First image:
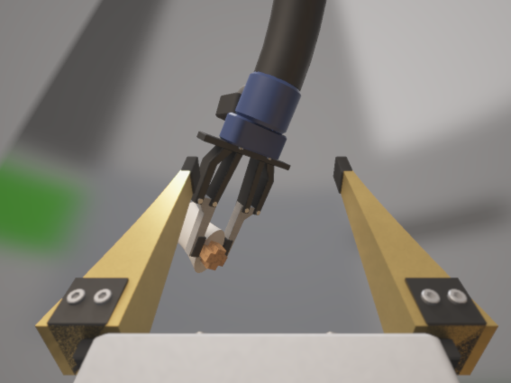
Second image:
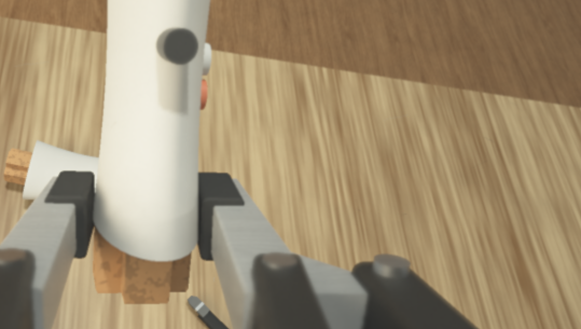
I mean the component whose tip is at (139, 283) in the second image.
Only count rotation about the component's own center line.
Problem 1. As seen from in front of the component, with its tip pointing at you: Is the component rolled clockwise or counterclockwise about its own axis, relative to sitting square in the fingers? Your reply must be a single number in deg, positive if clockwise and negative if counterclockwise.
9
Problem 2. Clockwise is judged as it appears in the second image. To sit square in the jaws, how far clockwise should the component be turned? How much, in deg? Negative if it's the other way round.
9
